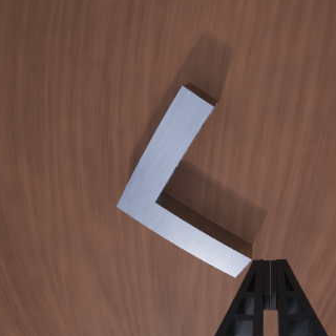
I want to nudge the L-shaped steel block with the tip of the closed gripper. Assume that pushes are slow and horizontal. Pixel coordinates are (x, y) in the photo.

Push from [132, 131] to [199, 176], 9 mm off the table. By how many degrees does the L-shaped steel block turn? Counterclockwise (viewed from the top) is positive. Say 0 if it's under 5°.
-29
